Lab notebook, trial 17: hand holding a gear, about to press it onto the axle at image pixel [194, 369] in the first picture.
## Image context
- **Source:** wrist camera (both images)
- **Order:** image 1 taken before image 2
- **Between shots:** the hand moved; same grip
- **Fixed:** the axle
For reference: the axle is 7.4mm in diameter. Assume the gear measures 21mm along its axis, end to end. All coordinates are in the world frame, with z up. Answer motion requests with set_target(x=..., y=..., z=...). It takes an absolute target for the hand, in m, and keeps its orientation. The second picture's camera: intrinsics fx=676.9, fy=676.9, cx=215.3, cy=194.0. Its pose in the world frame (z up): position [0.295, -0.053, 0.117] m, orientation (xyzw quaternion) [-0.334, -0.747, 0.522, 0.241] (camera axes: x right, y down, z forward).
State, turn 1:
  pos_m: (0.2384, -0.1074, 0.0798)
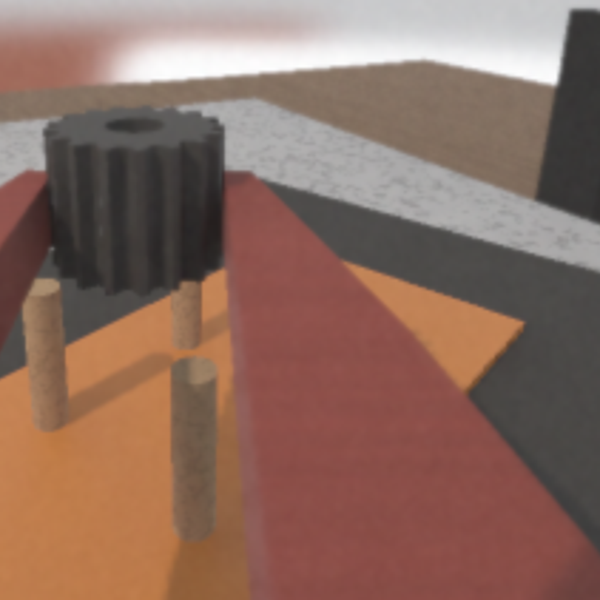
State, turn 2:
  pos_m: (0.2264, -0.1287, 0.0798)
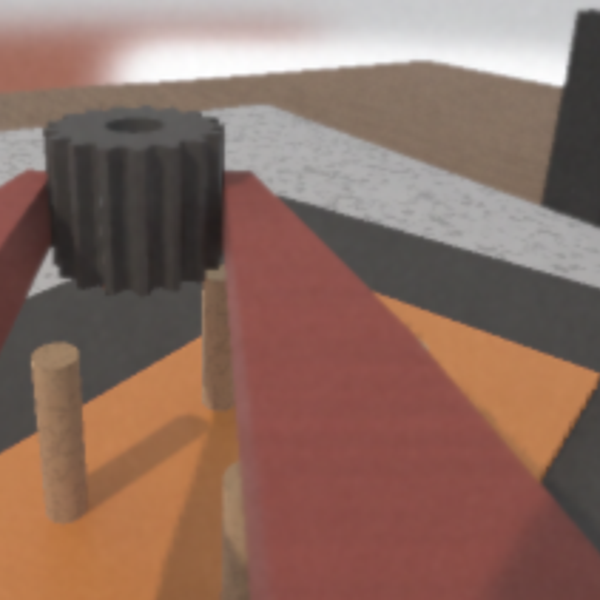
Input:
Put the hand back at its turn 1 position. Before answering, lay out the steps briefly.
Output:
Now at (0.2264, -0.1287, 0.0798)
Move by (0.0120, 0.0213, 0.0000)
x: 0.2264 + 0.0120 = 0.2384
y: -0.1287 + 0.0213 = -0.1074
z: 0.0798 + 0.0000 = 0.0798
So: set_target(x=0.2384, y=-0.1074, z=0.0798)

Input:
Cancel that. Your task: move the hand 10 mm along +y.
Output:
set_target(x=0.2264, y=-0.1187, z=0.0798)
